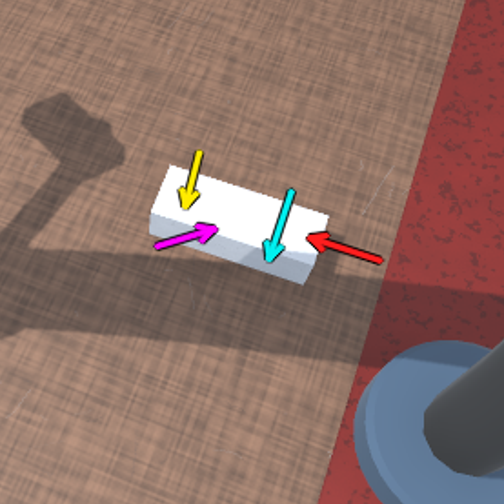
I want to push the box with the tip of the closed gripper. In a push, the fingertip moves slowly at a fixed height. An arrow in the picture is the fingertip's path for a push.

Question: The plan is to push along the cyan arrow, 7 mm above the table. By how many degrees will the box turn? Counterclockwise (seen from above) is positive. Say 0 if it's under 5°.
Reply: -39

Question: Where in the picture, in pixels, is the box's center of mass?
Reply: (236, 224)

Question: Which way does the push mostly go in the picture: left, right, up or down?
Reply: down

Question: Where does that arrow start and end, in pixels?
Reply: From (291, 191) to (269, 258)
